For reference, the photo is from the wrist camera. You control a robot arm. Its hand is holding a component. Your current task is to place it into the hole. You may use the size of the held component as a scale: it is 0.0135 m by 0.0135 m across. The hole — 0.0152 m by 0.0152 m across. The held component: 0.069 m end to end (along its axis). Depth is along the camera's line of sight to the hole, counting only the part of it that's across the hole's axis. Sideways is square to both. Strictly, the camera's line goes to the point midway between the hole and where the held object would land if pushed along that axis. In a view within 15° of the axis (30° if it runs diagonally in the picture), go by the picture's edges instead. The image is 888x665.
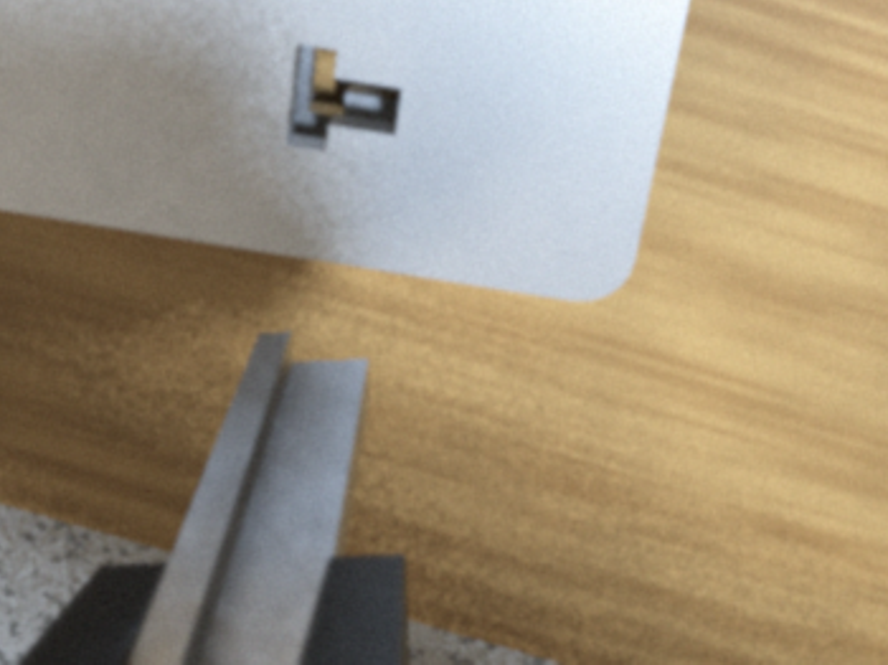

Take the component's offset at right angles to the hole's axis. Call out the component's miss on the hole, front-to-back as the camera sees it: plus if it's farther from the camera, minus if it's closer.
+26.6 mm

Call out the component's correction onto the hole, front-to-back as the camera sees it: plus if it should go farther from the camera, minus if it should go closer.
-26.6 mm

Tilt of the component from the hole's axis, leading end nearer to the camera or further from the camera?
further

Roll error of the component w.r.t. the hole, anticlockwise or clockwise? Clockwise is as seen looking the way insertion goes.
anticlockwise

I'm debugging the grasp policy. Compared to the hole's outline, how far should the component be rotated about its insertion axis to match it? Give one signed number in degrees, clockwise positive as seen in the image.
10°

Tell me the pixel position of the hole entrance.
(344, 103)

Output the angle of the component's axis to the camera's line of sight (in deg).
28

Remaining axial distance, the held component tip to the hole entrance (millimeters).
24.5 mm

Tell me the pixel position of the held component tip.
(315, 380)

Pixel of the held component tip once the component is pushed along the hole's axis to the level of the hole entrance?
(348, 287)

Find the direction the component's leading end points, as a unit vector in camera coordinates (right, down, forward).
[-0.02, -0.21, 0.98]

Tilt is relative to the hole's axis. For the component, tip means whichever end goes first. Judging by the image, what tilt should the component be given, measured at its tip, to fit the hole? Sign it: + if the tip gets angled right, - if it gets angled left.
2°
